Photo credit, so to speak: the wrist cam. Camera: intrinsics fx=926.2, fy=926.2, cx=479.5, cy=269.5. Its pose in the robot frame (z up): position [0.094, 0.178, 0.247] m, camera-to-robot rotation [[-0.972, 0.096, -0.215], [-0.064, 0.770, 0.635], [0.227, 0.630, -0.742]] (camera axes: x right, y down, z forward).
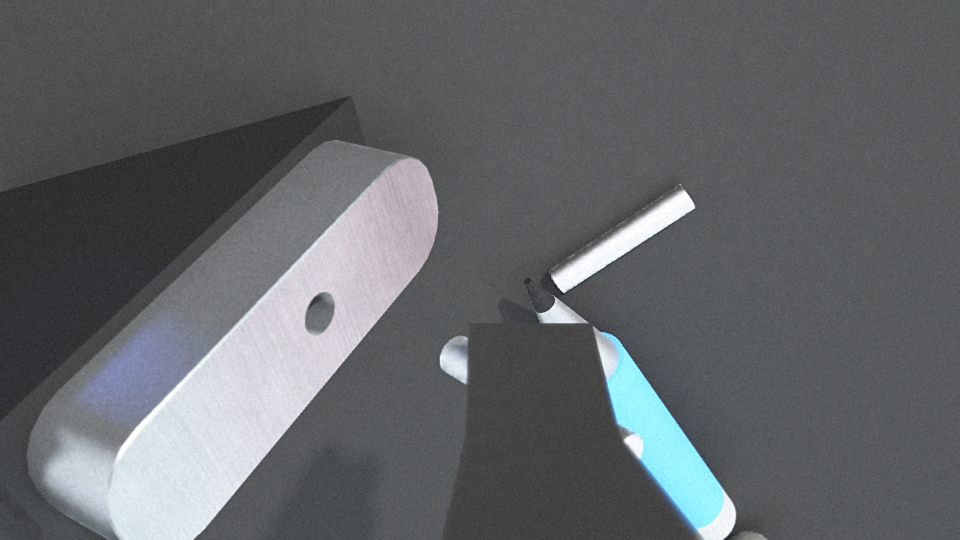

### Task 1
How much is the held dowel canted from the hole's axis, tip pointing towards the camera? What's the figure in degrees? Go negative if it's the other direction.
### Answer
-12

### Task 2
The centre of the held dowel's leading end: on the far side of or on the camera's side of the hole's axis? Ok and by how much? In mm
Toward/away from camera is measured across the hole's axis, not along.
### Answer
5 mm to the far side

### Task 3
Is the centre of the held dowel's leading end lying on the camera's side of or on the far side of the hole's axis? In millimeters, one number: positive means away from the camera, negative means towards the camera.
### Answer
5

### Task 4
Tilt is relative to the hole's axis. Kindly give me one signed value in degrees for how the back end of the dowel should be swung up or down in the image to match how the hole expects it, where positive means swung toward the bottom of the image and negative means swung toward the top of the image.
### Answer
-9°

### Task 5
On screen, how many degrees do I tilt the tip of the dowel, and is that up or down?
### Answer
9°, down

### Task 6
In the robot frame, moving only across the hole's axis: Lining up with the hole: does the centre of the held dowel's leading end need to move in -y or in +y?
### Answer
-y

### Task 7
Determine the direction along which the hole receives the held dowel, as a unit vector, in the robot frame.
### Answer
[0.70, 0.17, -0.69]

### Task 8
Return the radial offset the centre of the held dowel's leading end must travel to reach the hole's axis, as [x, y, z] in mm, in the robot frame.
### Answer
[3.1, -2.9, 2.4]

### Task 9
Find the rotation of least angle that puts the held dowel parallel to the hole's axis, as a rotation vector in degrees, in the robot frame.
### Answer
[0, -15, -3]
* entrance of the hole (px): (320, 313)
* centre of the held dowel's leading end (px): (453, 353)
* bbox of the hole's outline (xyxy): [304, 292, 334, 335]
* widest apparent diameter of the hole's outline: 45 px
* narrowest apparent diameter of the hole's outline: 27 px
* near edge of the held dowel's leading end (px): (441, 348)
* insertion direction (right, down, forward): [-0.85, -0.24, 0.47]
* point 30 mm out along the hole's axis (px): (478, 367)
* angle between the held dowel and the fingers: 43°
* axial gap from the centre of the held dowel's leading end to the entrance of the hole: 23 mm
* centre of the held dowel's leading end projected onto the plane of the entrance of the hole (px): (338, 314)
